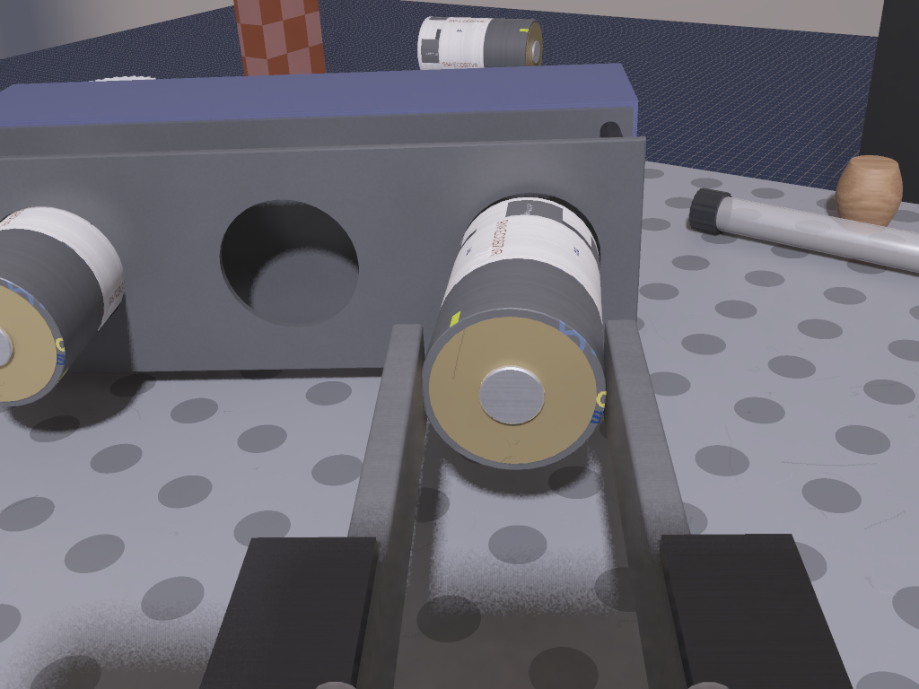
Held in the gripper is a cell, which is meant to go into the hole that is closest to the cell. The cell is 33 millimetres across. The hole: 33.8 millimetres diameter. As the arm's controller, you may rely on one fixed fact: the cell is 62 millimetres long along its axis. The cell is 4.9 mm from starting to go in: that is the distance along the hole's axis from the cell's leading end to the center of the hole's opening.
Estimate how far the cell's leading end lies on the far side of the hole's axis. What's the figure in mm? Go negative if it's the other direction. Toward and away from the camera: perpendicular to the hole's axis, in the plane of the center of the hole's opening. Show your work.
Leading end at (527, 264), hole at (529, 260)
Gap along the axis ≈ 4.9 mm
Pushed straight in, it lands at (527, 256)
Its miss has a component of 3.9 px closer to the camera
Scale that way ≈ 3.85 px/mm
Offset = 3.9 / 3.85 = 1.0 mm
Answer: -1.0

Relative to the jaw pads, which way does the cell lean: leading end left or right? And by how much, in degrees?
Right, 4°

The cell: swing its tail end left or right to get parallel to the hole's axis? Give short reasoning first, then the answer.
Leading end at (527, 264)
50 mm back along its center line: (515, 364)
If it were straight, that would be at (533, 374)
The difference has a component of 17.6 px left
At about 5.35 px/mm, that's 17.6 / 5.35 = 3.3 mm
Its tail end leans asin(3.3 / 50) = 4° that way, so its leading end points right
Answer: Right

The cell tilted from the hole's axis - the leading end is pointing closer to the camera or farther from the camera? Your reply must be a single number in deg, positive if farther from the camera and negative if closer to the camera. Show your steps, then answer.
Leading end at (527, 264)
50 mm back along its center line: (515, 364)
If it were straight, that would be at (533, 374)
The difference has a component of 10.9 px closer to the camera
At about 4.59 px/mm, that's 10.9 / 4.59 = 2.4 mm
Its tail end leans asin(2.4 / 50) = 3° that way, so its leading end points farther from the camera
Answer: 3

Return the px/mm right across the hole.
4.2

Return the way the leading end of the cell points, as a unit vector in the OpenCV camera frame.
[0.11, -0.45, 0.89]
